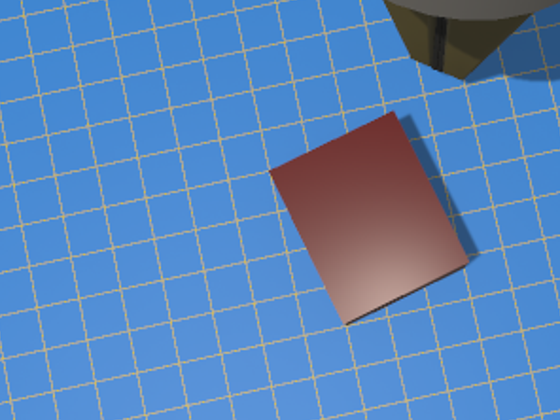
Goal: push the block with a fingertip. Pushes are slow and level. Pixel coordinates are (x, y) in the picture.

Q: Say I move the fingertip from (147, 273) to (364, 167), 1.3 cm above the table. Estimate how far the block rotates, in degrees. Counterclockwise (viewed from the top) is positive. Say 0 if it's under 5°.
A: -47
